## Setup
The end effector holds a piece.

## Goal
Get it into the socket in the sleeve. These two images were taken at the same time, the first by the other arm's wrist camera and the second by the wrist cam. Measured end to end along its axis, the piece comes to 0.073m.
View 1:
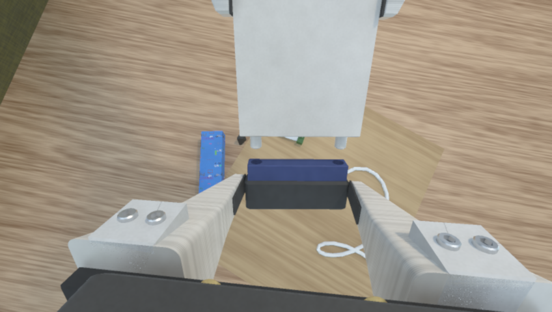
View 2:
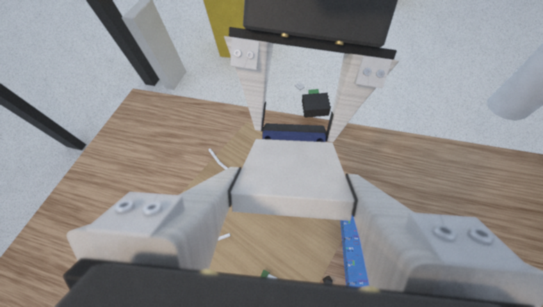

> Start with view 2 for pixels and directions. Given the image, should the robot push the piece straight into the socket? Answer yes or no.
Yes. It's lined up and straight, so guide it straight in.
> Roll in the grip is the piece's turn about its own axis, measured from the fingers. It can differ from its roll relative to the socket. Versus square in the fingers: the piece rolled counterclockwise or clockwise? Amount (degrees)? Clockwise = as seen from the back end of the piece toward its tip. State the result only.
0.0 degrees
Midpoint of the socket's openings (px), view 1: [297, 162]
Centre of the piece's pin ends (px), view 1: [298, 147]
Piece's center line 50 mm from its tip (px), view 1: [304, 24]
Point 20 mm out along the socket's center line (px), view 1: [299, 120]
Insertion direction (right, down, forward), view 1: [-0.01, 0.92, 0.40]
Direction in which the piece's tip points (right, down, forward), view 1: [-0.01, 0.92, 0.40]
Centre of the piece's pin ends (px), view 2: [293, 143]
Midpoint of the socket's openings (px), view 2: [293, 140]
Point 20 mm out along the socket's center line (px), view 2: [292, 151]
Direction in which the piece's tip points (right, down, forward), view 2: [0.10, -0.41, 0.91]
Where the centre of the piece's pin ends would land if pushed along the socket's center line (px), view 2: [293, 140]
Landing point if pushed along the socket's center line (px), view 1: [297, 162]
